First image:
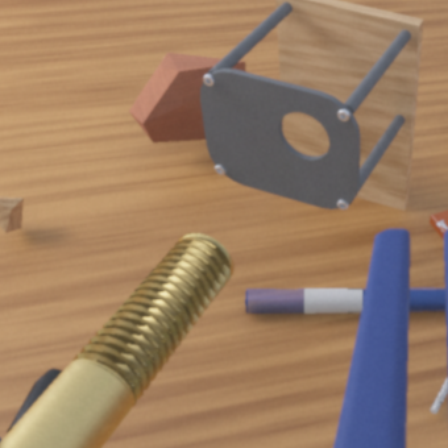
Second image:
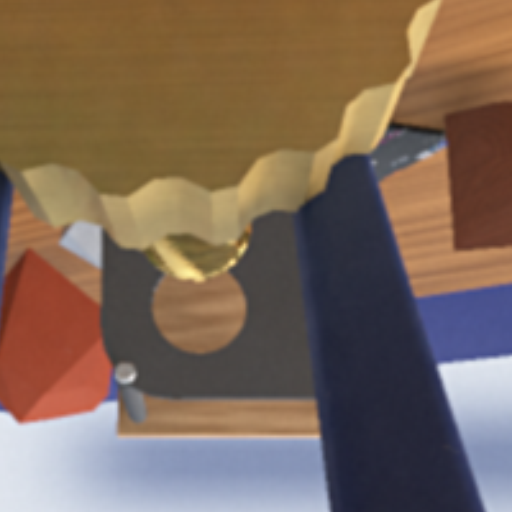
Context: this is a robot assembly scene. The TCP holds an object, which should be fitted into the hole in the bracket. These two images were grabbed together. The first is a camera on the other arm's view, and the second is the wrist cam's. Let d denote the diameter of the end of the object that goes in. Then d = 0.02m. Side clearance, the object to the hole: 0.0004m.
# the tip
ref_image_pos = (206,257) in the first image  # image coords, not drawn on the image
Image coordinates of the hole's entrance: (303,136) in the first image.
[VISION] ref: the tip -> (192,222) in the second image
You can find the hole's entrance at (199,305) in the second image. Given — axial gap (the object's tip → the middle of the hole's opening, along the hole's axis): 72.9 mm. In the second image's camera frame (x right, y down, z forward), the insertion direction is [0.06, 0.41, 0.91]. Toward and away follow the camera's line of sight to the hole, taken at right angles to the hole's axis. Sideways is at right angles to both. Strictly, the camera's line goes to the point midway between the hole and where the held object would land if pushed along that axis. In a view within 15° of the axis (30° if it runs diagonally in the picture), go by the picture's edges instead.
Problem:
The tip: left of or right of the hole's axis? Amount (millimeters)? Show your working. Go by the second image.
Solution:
Tip at (192,222), hole at (199,305)
Gap along the axis ≈ 72.9 mm
Pushed straight in, it lands at (193,314)
Its miss has a component of 6.0 px left
Scale that way ≈ 4.52 px/mm
Offset = 6.0 / 4.52 = 1.3 mm
So: left, 1.3 mm

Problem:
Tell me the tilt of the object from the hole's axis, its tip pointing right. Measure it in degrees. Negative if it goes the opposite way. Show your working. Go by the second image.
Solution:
Tip at (192,222)
50 mm back along its center line: (181,134)
If it were straight, that would be at (191,115)
The difference has a component of 10.8 px left
At about 7.74 px/mm, that's 10.8 / 7.74 = 1.4 mm
Its rear end leans asin(1.4 / 50) = 2° that way, so its tip points right
So: 2

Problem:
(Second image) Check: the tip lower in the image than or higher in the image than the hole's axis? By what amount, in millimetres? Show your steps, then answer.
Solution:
Tip at (192,222), hole at (199,305)
Gap along the axis ≈ 72.9 mm
Pushed straight in, it lands at (193,314)
Its miss has a component of 8.7 px down in the image
Scale that way ≈ 4.51 px/mm
Offset = 8.7 / 4.51 = 1.9 mm
So: lower, 1.9 mm

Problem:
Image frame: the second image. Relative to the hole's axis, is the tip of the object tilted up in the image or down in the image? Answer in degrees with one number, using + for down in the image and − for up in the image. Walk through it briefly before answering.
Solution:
Tip at (192,222)
50 mm back along its center line: (181,134)
If it were straight, that would be at (191,115)
The difference has a component of 19.0 px down in the image
At about 7.26 px/mm, that's 19.0 / 7.26 = 2.6 mm
Its rear end leans asin(2.6 / 50) = 3° that way, so its tip points up in the image
So: -3
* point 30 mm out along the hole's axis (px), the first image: (267,182)
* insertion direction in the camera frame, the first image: [0.34, -0.63, 0.70]
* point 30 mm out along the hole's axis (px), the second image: (199,272)
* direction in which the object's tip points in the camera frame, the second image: [0.08, 0.36, 0.93]
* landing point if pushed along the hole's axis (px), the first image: (306,133)
